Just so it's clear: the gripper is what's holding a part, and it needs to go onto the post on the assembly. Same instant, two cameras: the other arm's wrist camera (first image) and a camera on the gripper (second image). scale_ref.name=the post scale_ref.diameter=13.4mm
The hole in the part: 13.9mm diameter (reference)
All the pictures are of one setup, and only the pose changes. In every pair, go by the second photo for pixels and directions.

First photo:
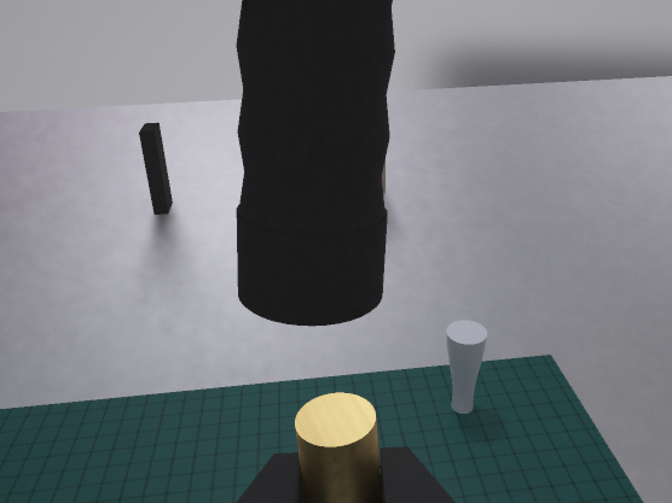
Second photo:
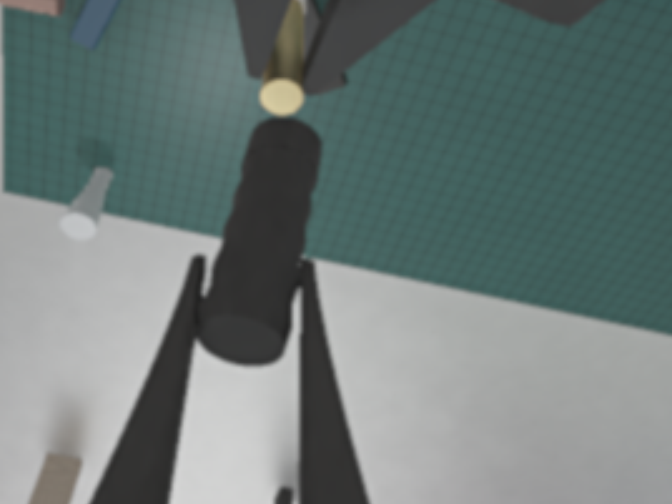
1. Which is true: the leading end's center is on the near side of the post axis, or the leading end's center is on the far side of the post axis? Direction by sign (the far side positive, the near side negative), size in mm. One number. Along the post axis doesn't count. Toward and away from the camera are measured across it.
-1

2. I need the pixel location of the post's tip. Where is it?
(281, 97)

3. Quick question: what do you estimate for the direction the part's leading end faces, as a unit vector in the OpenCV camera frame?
[0.15, -0.62, 0.77]

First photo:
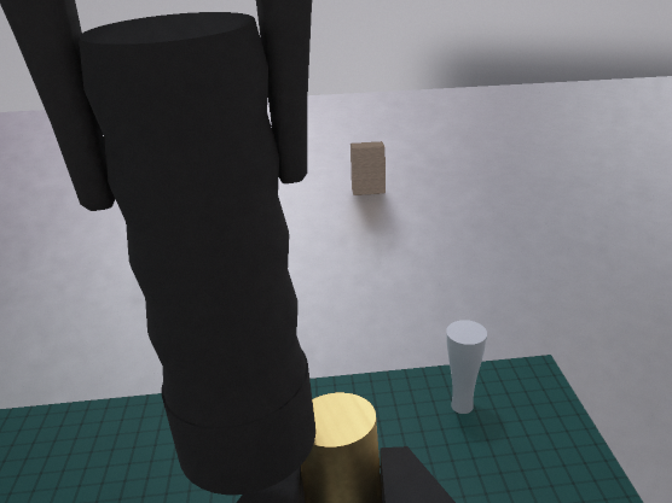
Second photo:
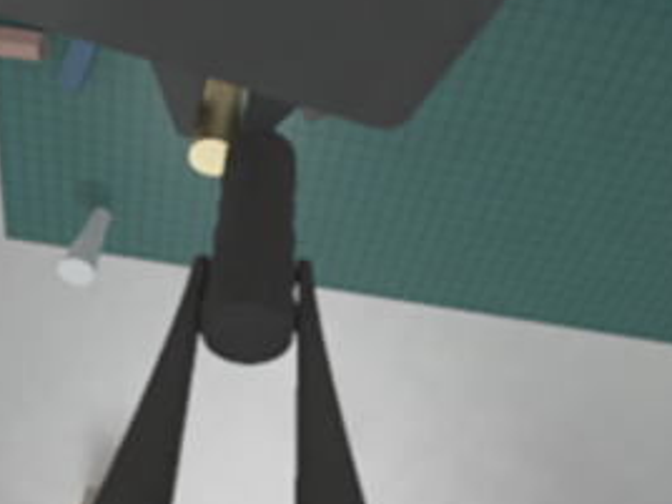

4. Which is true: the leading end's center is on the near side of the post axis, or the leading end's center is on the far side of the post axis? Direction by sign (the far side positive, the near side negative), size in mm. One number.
-4

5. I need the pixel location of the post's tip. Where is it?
(212, 157)

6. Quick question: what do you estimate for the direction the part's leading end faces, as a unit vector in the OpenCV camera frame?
[0.01, -0.52, 0.85]
